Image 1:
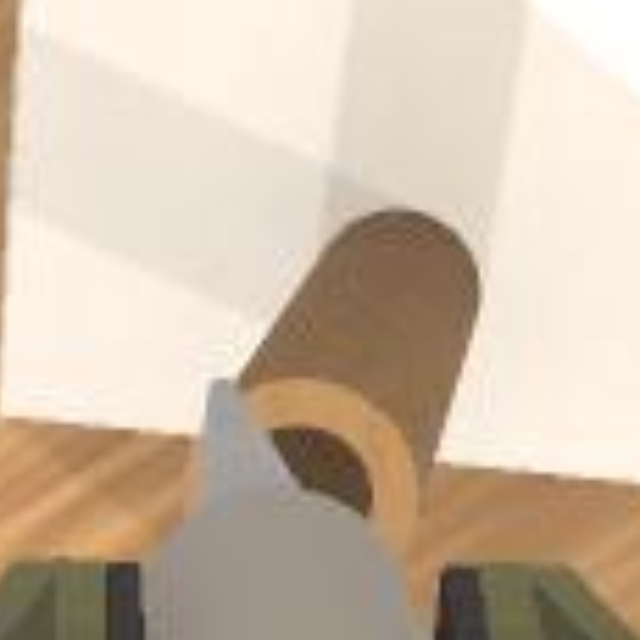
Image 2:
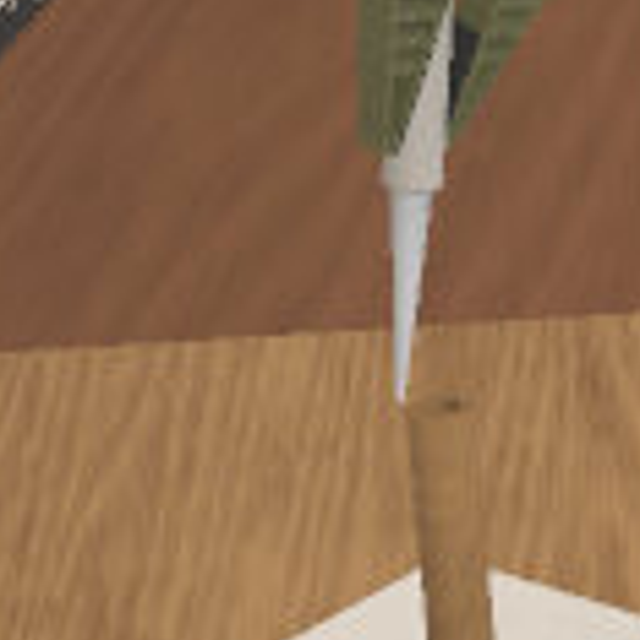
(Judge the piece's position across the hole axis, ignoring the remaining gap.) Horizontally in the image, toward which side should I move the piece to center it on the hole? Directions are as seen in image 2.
The right.
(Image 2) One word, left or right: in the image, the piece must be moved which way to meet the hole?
right
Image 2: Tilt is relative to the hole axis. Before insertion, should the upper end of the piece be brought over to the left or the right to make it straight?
left
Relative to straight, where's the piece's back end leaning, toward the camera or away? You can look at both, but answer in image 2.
It's leaning away from the camera.
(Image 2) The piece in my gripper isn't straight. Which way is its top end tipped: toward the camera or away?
Away from the camera.
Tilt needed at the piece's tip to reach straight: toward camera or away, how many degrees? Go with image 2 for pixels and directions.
Away, 7°
